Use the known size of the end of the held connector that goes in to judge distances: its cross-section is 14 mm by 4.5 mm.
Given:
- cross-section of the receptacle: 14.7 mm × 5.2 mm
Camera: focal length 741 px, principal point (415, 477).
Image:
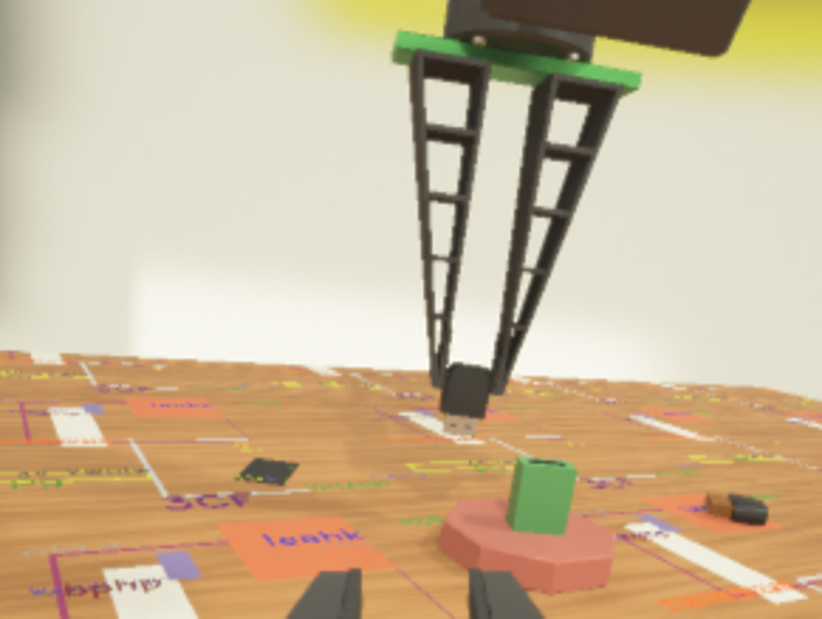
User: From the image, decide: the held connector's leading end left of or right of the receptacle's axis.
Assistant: left
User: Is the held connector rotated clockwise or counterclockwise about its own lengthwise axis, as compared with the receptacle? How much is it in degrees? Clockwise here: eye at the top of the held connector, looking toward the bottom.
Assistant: Unclear from this view: somewhere between 10° clockwise and 32° counterclockwise. A closer look or another angle would help.
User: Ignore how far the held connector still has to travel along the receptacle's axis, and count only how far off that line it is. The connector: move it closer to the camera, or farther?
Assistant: Closer
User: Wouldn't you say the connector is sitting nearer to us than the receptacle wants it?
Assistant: No
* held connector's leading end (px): (457, 434)
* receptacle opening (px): (546, 462)
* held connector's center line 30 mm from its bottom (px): (470, 366)
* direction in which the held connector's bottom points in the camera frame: [-0.16, 0.95, 0.27]
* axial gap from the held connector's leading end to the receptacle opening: 1.5 mm
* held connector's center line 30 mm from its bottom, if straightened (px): (468, 366)
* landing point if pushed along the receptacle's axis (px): (457, 437)
